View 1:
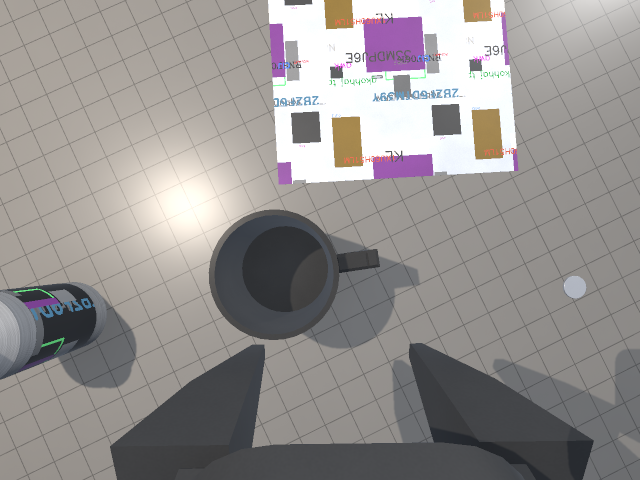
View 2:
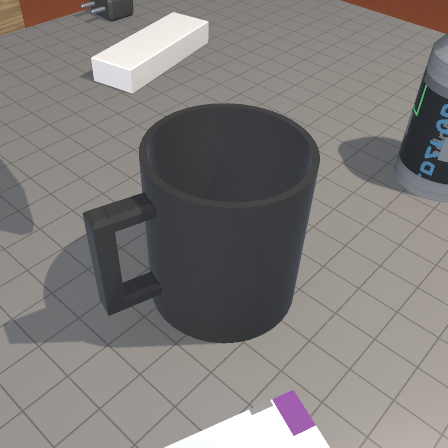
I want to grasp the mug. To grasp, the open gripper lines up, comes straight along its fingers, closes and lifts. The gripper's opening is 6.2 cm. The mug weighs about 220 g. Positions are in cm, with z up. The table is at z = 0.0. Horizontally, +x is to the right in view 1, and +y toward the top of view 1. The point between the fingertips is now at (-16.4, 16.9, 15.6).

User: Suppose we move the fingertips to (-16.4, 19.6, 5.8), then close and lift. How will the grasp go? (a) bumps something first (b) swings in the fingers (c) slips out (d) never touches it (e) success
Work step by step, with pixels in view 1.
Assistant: Open fingertips: (283, 275) and (372, 274)
Their height above the table: 5.8 cm
Way in: clear.
The fingers overlap it by 3.5 cm from their tips.
Width at the pads: 1.3 cm
Once gripped, the pads press on it about 10° from head-on.
Weight: about 220 g
Center of mass: (289, 269)
The pads can hold that.
Answer: e
